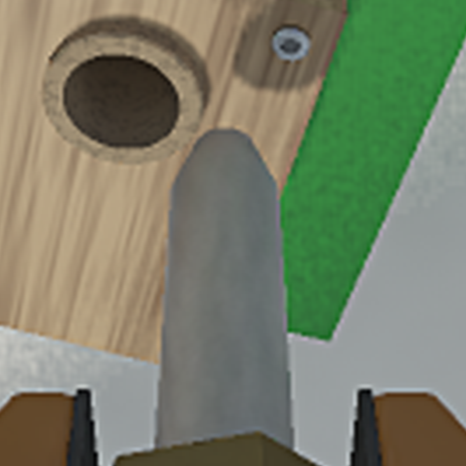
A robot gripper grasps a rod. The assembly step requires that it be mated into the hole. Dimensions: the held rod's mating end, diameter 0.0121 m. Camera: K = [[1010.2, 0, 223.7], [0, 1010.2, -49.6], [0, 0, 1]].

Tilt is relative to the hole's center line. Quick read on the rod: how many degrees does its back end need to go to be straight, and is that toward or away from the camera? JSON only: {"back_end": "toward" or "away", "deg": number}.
{"back_end": "toward", "deg": 2}
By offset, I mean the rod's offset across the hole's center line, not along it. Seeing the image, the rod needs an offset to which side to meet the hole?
The left
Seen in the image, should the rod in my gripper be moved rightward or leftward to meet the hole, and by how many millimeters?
Leftward, 13 mm
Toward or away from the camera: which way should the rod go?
Away from the camera
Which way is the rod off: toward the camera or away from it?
Toward the camera, 3 mm.
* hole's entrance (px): [121, 103]
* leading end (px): [224, 150]
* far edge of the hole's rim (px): [113, 148]
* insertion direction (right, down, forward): [0.09, -0.48, 0.87]
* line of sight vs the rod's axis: 43°
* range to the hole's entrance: 12.9 cm
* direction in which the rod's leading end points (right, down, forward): [0.00, -0.53, 0.85]
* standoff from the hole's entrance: 8 mm
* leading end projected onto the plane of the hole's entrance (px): [230, 106]
